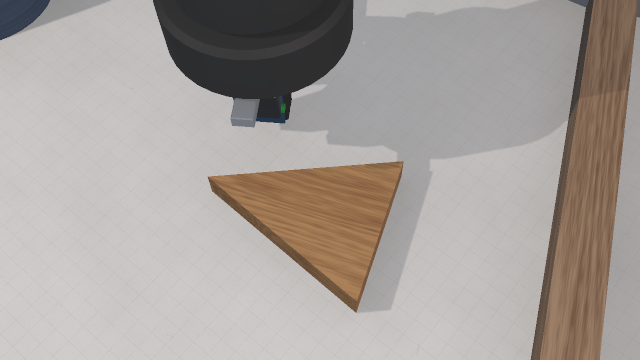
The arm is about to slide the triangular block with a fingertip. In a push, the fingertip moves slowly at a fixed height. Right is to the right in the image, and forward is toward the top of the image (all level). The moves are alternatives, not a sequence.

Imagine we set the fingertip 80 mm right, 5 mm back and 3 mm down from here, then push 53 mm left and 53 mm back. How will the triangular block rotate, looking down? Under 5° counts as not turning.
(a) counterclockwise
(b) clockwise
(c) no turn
b

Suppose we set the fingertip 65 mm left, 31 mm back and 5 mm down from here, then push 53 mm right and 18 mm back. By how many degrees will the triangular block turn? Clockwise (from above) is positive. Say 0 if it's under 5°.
0

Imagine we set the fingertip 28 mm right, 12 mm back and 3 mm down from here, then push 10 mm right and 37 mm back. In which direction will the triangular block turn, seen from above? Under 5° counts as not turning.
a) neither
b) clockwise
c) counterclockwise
b
